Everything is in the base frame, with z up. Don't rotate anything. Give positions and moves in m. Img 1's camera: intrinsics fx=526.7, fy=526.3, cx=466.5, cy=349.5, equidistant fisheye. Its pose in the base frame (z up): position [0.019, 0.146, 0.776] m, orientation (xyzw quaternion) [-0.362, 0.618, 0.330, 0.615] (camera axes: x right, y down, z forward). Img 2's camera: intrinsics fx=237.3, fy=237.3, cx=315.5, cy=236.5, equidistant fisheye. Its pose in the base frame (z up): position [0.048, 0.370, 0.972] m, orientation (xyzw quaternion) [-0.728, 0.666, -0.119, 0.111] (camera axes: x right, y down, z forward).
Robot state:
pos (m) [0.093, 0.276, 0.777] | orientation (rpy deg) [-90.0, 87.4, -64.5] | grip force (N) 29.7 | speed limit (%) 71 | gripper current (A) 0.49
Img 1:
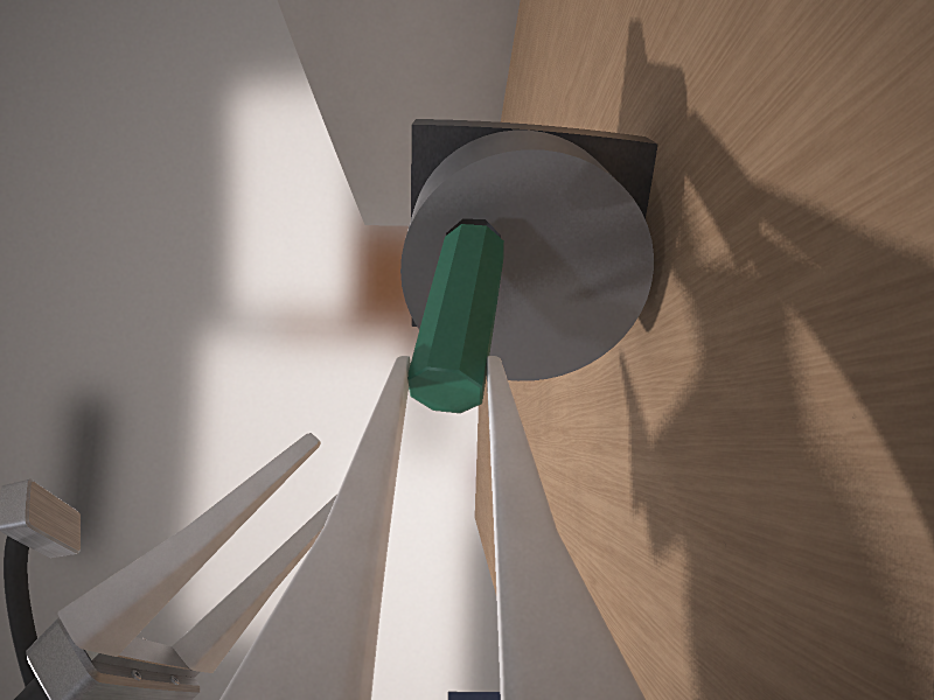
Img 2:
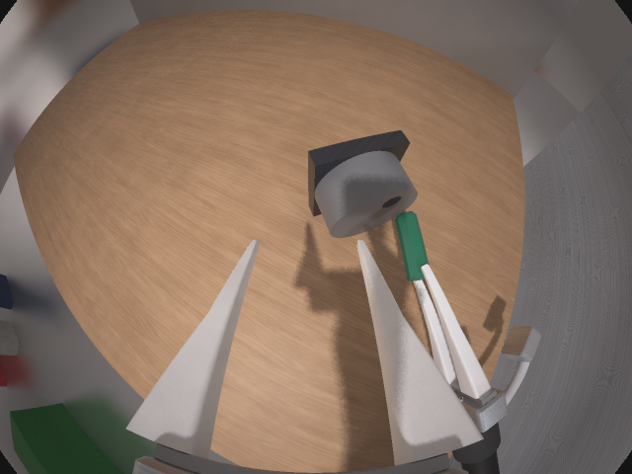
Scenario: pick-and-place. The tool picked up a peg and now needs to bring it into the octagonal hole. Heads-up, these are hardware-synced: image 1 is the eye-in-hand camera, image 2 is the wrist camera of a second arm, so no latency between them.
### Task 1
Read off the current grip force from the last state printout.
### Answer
29.7 N
